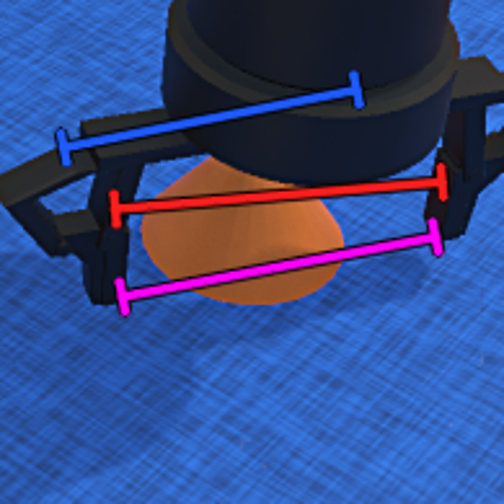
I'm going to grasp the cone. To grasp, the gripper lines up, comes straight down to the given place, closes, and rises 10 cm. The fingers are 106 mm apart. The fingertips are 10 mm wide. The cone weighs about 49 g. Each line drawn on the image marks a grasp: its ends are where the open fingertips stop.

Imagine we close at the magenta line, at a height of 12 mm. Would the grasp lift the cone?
No
